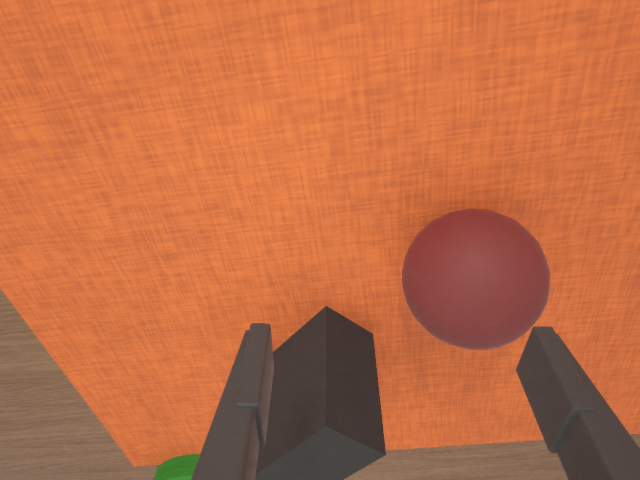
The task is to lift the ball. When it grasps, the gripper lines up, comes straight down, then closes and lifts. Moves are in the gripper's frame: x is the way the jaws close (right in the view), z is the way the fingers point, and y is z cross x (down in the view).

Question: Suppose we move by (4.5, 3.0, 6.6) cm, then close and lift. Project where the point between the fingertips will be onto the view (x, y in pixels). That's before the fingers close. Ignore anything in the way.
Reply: (471, 279)

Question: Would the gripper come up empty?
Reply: No.
